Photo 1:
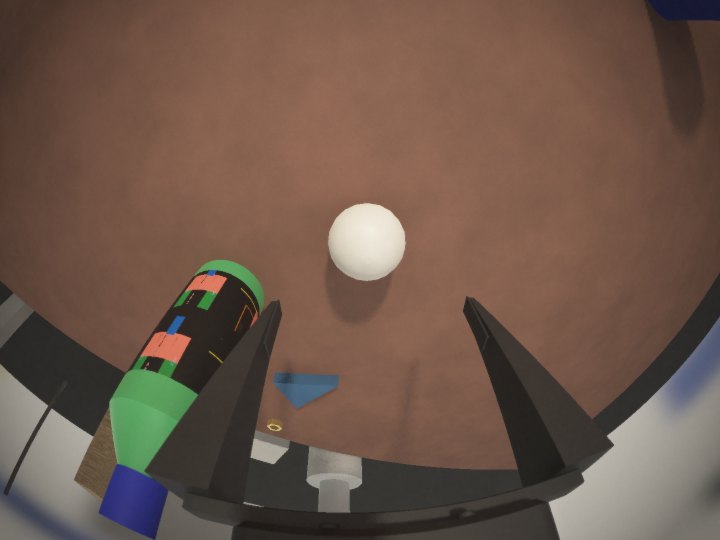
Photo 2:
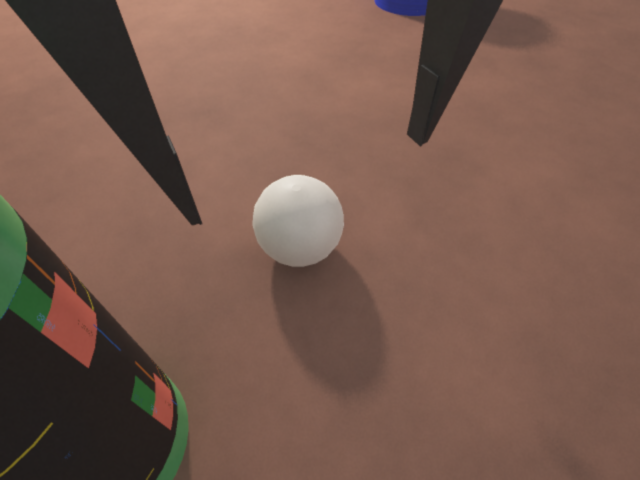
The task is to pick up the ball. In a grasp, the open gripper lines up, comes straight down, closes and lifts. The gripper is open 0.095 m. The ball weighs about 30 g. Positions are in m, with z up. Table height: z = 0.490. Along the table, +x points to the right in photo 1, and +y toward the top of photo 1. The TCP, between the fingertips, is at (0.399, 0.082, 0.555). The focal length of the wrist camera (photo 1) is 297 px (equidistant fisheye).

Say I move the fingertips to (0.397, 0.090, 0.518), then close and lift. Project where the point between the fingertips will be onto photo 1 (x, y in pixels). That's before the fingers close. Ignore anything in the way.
(367, 257)

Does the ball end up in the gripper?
Yes.

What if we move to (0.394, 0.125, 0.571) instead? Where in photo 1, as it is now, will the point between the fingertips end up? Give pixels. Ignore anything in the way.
(365, 241)

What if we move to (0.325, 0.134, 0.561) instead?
(205, 217)

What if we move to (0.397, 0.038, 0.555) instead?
(367, 364)

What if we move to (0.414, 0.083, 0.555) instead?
(404, 303)
